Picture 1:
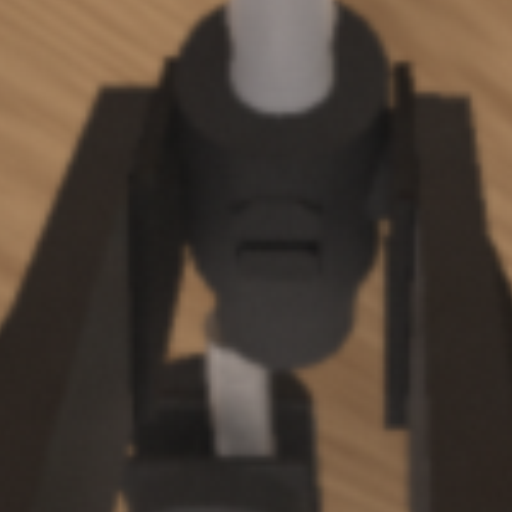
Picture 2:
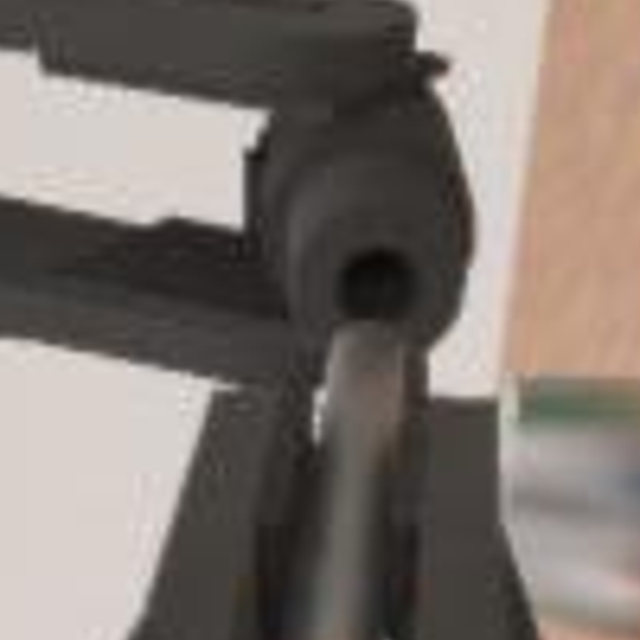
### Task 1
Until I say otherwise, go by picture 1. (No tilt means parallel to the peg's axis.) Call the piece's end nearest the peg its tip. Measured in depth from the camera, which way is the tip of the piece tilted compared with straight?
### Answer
Away from the camera
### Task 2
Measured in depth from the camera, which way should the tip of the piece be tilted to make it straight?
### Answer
Toward the camera
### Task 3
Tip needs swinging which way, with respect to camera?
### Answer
Toward the camera.
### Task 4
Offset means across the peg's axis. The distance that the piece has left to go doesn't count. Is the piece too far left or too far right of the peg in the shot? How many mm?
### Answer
Right, 5.3 mm
